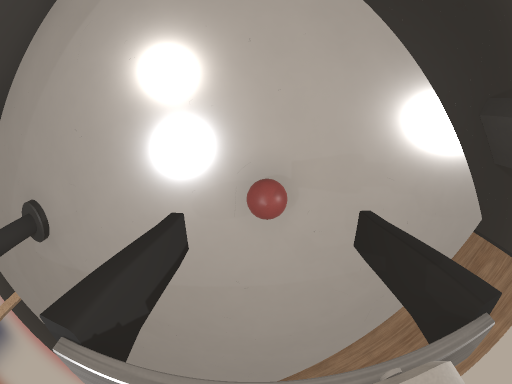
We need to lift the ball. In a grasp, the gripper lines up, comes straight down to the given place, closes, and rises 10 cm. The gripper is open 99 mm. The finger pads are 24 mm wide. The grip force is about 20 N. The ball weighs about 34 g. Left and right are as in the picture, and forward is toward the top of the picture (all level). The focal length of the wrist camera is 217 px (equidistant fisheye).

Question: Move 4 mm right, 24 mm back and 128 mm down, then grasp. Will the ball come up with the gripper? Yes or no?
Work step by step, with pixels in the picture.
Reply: Open fingertips: [224, 200] and [310, 199]
Their height above the table: 28 mm
Way in: clear.
The fingers overlap it by 19 mm from their tips.
Width at the pads: 45 mm
Once gripped, the pads press on it about 10° from head-on.
Weight: about 34 g
Center of mass: [267, 199], 1 mm horizontally from the middle of where it's gripped
The pads can hold that.
Answer: Yes

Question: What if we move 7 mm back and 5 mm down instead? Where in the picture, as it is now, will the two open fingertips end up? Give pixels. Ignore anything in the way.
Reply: [189, 238] and [351, 236]

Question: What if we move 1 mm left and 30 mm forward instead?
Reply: [179, 180] and [362, 179]
